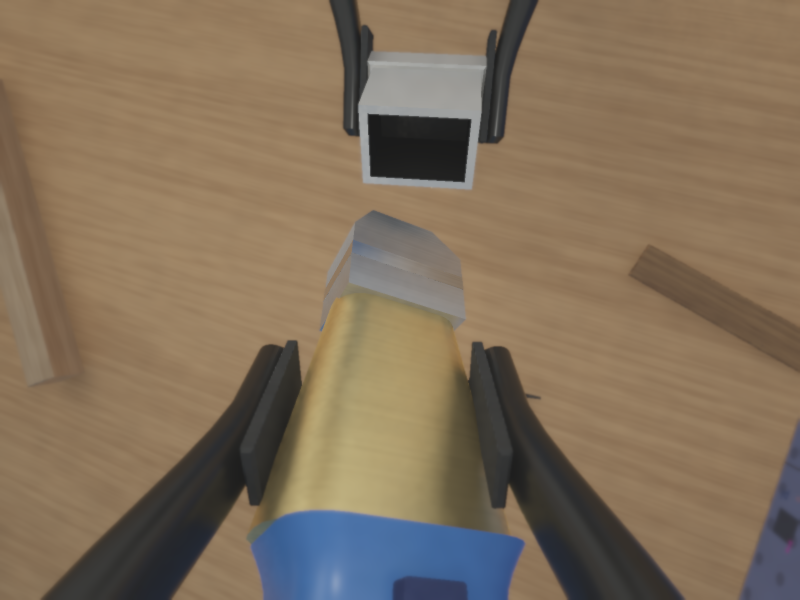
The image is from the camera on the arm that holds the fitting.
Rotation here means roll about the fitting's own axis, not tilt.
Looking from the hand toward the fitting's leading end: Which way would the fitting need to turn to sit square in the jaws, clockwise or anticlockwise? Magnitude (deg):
26° anticlockwise
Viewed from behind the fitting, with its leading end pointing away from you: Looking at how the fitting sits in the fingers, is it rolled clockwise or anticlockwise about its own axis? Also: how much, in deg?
26° clockwise
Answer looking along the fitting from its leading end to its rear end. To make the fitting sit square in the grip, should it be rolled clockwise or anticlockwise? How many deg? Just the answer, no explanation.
26° clockwise
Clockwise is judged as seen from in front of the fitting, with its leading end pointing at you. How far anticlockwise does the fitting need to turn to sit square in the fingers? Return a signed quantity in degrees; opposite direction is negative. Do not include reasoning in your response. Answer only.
-26
